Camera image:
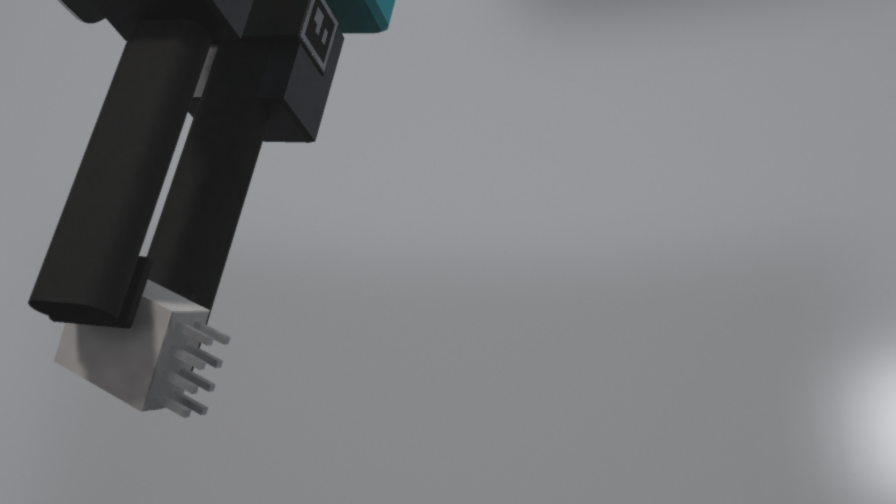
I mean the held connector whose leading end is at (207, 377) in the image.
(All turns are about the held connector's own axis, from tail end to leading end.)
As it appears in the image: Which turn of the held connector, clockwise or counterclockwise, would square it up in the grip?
clockwise
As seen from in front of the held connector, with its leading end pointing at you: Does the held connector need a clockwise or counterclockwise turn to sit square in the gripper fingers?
clockwise
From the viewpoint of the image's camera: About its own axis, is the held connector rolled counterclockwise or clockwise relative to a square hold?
counterclockwise
